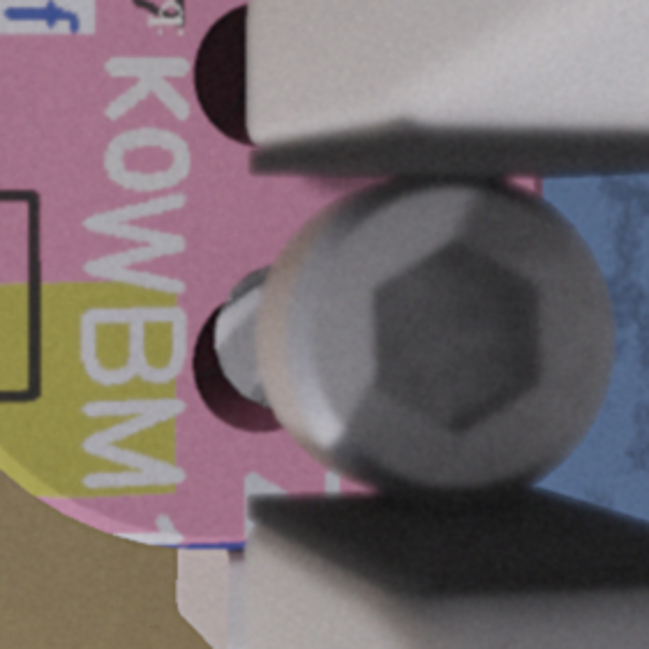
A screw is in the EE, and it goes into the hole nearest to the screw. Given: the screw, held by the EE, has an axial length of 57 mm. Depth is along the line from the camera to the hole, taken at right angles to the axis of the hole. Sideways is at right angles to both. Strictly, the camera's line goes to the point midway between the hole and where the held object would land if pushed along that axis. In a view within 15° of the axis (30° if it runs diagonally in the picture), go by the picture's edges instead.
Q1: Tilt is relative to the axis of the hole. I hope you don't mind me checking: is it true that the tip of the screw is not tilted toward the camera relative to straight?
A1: Yes
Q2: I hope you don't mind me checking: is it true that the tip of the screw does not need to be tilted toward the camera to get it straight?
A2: No
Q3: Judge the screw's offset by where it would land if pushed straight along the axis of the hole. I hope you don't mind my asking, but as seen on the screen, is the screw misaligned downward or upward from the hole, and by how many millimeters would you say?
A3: Upward, 2.7 mm
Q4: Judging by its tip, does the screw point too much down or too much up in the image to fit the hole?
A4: down
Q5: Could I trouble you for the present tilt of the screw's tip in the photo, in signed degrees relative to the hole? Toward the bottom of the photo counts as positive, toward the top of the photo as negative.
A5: +4°
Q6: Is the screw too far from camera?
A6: No
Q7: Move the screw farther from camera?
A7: Yes
